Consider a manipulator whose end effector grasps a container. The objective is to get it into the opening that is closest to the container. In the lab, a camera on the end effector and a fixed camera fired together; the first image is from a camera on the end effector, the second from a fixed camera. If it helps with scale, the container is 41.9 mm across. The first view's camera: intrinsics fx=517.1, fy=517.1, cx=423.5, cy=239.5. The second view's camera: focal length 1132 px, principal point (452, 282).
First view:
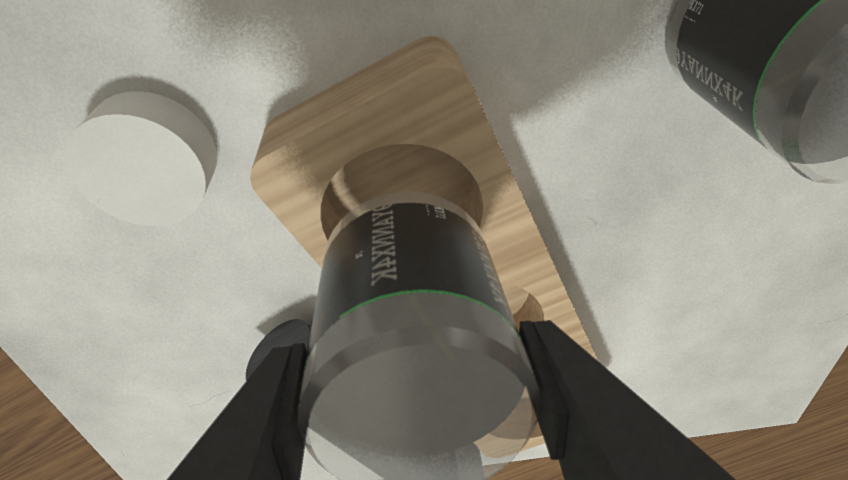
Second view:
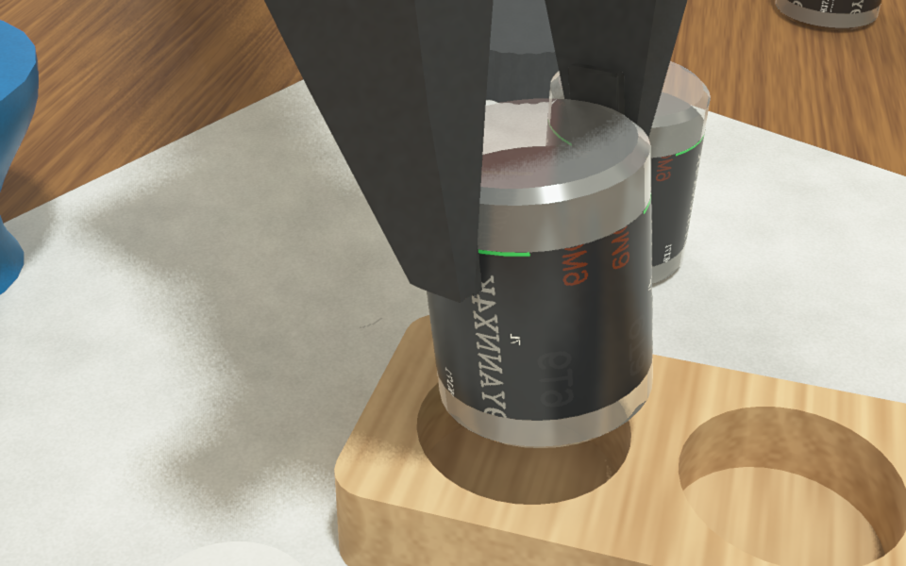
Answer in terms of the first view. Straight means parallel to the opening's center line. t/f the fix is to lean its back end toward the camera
false
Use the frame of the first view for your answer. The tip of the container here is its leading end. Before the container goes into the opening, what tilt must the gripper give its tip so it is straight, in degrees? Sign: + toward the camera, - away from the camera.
+8°
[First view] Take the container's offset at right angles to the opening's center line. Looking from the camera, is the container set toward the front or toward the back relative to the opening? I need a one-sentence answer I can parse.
It is set toward the back.
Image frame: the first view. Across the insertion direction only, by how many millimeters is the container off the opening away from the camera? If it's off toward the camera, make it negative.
+4.8 mm
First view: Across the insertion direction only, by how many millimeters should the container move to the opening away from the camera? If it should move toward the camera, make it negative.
-4.8 mm
